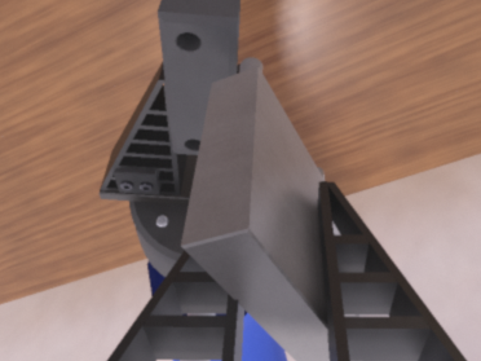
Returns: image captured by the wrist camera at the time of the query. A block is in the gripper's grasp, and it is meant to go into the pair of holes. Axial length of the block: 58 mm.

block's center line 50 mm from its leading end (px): (289, 285)
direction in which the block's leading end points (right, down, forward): [0.02, -0.59, 0.80]
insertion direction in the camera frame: [0.03, -0.70, 0.71]
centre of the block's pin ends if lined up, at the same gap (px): (188, 115)
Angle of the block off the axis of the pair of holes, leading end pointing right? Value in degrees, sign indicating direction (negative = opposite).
0
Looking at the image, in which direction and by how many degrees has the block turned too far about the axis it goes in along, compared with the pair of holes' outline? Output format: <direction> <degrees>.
counterclockwise 30
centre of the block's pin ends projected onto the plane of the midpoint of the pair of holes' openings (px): (285, 107)
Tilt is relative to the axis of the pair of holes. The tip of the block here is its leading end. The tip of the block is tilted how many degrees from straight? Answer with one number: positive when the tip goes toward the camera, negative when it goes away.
-8°
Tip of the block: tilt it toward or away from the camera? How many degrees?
Toward, 8°
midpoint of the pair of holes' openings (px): (191, 100)
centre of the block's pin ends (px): (285, 123)
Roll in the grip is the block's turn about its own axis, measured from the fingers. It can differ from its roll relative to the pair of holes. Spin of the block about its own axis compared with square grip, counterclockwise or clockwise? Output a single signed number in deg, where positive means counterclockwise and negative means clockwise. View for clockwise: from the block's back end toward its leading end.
+23
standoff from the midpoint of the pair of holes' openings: 6.3 mm
